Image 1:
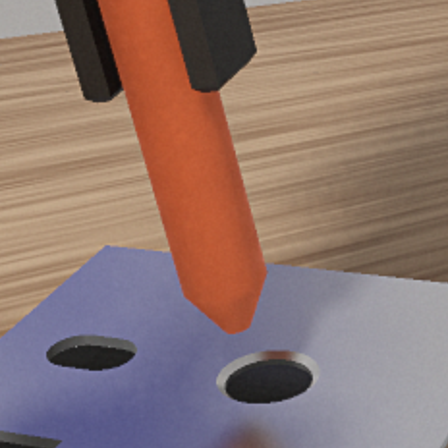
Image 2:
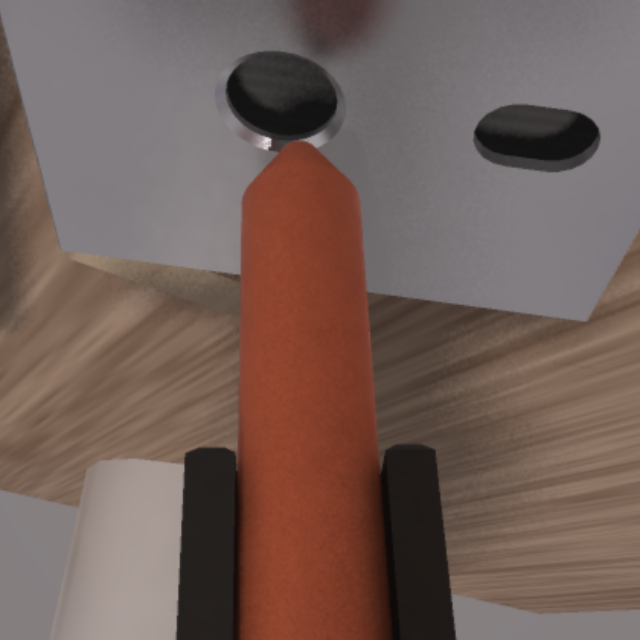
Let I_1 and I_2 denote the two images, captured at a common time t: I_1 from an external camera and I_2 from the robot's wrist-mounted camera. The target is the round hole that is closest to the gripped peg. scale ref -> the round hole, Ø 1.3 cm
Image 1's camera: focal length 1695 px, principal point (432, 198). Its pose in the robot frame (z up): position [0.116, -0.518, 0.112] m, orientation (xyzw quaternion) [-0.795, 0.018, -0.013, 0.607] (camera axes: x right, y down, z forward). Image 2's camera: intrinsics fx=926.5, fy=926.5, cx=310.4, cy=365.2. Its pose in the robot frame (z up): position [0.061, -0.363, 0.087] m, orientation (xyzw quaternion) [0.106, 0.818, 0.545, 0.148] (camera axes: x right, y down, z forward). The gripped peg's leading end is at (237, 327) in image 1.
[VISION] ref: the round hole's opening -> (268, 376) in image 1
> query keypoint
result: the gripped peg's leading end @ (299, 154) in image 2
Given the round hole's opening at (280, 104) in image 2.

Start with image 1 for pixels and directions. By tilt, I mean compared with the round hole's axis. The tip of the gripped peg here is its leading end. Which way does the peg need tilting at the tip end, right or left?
Left

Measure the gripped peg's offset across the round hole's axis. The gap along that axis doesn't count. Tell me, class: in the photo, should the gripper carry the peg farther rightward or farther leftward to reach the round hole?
It should carry it farther rightward.

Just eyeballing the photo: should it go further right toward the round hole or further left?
It should go further right.

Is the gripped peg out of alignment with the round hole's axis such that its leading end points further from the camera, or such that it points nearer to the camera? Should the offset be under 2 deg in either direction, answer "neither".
Nearer

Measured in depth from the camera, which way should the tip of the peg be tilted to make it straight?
Away from the camera

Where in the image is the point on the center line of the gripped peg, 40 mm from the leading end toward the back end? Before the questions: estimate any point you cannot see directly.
(165, 69)

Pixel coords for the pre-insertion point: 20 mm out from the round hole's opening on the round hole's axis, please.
(253, 255)

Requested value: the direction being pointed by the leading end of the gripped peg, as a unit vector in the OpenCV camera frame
[0.20, 0.90, 0.38]

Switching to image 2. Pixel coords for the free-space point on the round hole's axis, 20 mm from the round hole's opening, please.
(254, 239)

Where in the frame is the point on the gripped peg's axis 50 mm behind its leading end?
(312, 606)

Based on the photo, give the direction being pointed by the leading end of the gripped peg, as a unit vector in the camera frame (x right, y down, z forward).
[-0.03, -0.85, 0.53]

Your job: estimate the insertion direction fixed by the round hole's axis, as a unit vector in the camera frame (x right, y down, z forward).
[0.12, -0.85, 0.52]

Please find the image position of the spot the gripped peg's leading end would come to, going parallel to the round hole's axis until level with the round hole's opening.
(308, 98)

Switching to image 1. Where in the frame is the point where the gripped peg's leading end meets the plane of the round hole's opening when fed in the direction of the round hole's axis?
(244, 378)

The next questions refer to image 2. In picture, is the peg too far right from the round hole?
Yes

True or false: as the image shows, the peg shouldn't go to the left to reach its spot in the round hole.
False
